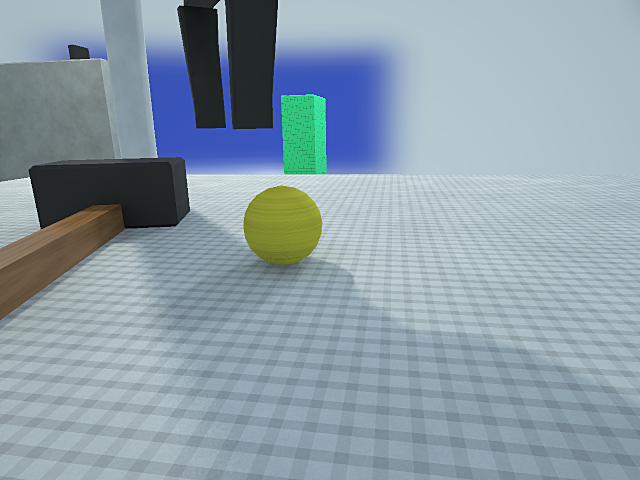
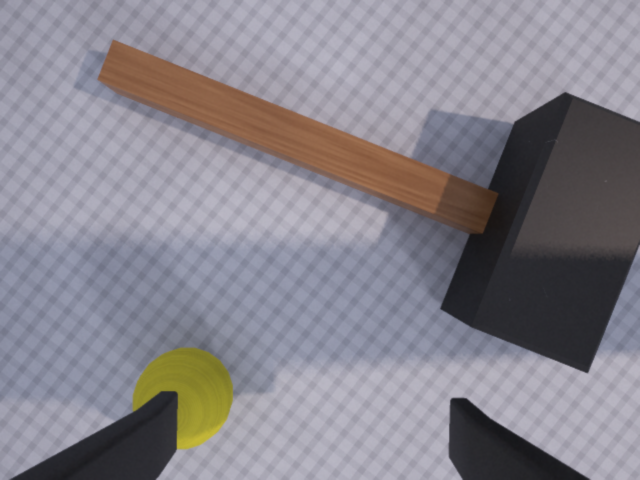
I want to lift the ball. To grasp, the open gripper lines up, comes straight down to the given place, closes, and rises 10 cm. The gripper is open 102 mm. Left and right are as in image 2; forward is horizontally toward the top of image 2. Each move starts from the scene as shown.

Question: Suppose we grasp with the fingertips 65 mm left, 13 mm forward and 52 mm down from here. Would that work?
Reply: No.

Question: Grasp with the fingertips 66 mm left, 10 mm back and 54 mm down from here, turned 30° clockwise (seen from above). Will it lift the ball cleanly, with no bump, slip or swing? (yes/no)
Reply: yes

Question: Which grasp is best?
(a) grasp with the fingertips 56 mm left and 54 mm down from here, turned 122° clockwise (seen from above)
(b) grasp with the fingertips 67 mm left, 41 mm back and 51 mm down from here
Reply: (a)

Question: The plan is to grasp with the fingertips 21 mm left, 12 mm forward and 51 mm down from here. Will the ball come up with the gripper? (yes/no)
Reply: no

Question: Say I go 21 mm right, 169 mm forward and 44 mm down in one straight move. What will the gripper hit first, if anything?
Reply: Nothing

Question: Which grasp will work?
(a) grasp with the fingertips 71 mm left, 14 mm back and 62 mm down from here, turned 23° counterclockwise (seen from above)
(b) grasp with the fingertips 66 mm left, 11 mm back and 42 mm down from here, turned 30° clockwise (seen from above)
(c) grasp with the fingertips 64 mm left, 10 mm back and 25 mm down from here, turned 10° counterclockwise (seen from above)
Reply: (a)

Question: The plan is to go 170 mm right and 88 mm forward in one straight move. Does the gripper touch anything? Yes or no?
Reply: No

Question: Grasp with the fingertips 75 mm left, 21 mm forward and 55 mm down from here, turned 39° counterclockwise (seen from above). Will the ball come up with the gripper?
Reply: No.

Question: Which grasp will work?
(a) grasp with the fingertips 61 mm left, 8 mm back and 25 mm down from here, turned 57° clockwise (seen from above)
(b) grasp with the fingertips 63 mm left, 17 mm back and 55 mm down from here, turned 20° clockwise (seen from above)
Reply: (b)

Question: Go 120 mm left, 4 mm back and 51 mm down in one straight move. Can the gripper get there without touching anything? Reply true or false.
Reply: false
